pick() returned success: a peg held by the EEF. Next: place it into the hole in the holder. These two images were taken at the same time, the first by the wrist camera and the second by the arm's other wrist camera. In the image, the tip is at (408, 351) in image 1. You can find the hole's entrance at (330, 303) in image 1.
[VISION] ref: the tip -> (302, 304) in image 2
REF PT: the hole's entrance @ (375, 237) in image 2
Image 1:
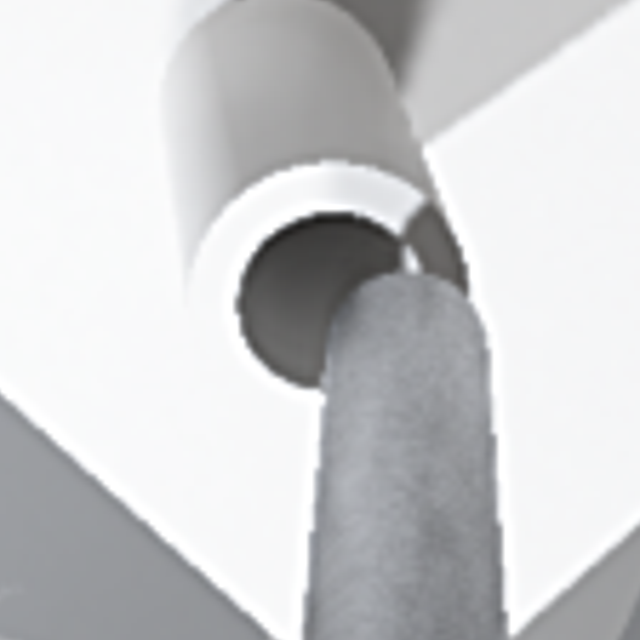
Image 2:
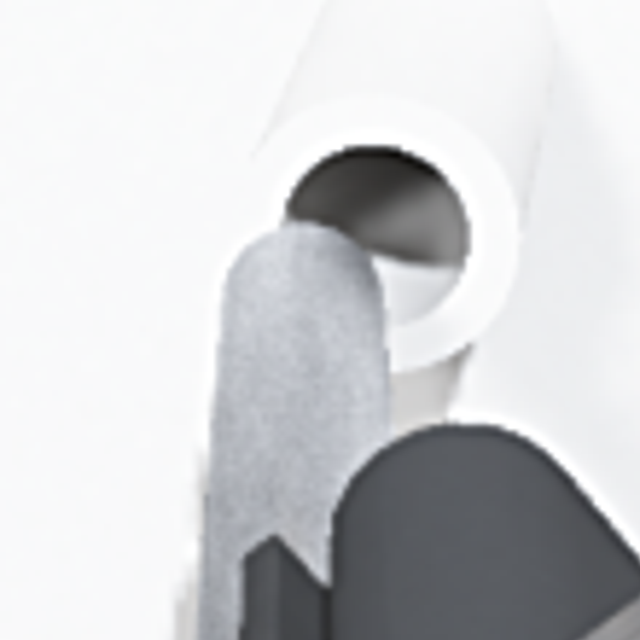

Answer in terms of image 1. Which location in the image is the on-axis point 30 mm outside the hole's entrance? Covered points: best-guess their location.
(377, 473)
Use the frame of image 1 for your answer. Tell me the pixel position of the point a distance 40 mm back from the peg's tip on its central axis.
(405, 573)
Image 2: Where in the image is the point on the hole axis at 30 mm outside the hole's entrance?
(320, 404)
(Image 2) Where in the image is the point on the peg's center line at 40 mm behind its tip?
(302, 536)
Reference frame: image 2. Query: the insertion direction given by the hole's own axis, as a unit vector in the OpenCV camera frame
[0.13, -0.50, 0.86]
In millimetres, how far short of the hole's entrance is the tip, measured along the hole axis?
7 mm
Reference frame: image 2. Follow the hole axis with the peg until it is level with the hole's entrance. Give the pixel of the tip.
(316, 266)
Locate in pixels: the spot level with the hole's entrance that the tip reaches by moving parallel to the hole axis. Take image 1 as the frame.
(395, 313)
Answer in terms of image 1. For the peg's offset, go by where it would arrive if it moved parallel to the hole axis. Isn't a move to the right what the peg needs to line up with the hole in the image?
No
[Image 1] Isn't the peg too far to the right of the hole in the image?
Yes
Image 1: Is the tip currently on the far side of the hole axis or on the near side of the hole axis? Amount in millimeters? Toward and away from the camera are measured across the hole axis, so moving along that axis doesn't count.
Far side, 2 mm
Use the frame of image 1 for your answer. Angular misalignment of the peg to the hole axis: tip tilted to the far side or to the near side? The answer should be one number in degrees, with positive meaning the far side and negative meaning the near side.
5
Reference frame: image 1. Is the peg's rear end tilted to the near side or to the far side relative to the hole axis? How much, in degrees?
Near side, 5°
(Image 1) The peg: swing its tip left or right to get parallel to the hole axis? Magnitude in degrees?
Left, 6°
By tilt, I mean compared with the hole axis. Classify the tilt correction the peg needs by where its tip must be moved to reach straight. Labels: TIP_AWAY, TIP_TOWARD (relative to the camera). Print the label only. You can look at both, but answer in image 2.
TIP_TOWARD
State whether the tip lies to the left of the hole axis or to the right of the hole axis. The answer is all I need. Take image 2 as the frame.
Left
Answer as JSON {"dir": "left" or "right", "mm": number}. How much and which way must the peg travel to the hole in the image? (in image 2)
{"dir": "right", "mm": 3}
